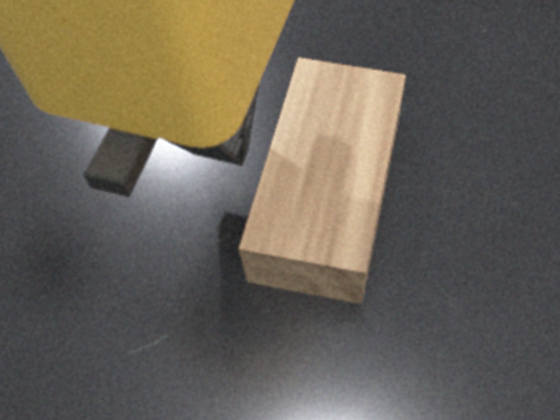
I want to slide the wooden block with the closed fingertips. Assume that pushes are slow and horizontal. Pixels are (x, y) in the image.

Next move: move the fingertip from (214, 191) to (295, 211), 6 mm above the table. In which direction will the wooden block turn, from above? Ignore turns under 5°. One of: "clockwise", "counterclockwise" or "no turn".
counterclockwise
